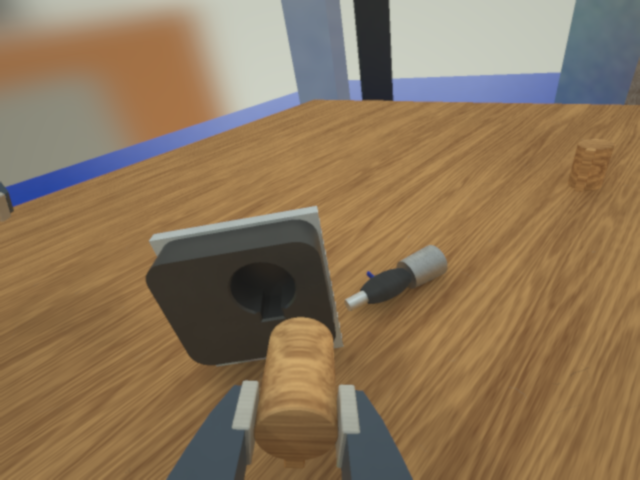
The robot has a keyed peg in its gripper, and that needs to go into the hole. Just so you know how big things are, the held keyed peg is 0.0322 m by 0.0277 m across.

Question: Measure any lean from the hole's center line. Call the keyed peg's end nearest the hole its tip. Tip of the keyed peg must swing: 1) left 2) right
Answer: 1
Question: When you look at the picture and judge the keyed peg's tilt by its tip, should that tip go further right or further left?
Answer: The tip should go further left.
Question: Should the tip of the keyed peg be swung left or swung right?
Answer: It should be swung left.
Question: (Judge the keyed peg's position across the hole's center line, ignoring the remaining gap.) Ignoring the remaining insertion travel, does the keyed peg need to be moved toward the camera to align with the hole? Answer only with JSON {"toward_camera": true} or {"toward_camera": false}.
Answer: {"toward_camera": true}
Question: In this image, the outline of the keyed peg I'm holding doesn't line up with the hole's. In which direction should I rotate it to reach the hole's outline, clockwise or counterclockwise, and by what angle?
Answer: Counterclockwise, 13.6°.
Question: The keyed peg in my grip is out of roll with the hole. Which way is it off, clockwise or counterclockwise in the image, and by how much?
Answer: Clockwise, by 13.6°.
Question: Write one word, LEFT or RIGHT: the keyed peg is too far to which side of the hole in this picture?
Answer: RIGHT
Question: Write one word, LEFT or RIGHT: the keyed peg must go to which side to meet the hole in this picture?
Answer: LEFT
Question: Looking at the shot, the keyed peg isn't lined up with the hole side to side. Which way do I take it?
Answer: Left
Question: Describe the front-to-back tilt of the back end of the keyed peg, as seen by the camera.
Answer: Leaning toward the camera
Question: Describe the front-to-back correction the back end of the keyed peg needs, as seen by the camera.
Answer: Leaning away from the camera
